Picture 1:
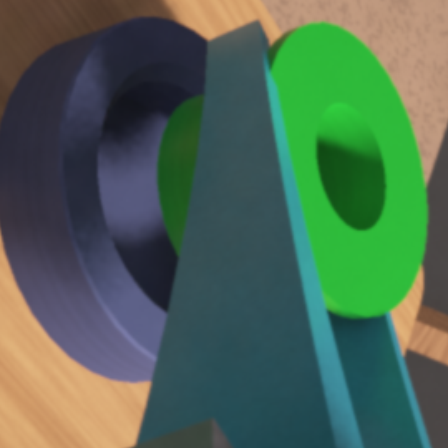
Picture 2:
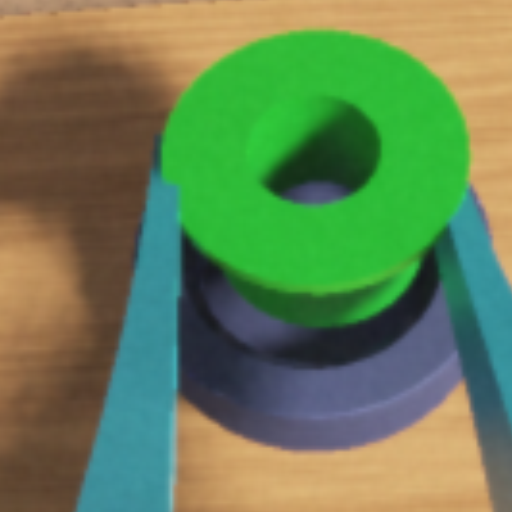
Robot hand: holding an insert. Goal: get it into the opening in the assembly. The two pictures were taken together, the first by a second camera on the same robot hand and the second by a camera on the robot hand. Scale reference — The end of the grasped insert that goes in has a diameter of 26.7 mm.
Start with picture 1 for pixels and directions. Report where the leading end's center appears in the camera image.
(223, 195)
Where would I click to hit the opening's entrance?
(188, 191)
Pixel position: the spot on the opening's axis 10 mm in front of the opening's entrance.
(249, 176)
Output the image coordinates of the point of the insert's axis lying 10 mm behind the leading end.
(287, 181)
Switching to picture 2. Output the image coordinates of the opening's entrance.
(310, 248)
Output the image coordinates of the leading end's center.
(319, 233)
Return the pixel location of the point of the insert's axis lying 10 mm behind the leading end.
(316, 192)
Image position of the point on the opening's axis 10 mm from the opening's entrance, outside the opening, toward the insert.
(308, 208)
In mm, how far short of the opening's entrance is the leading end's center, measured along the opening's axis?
6 mm
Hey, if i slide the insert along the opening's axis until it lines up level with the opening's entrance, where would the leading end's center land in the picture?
(320, 255)
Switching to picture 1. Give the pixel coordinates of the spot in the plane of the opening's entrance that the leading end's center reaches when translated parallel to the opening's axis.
(190, 203)
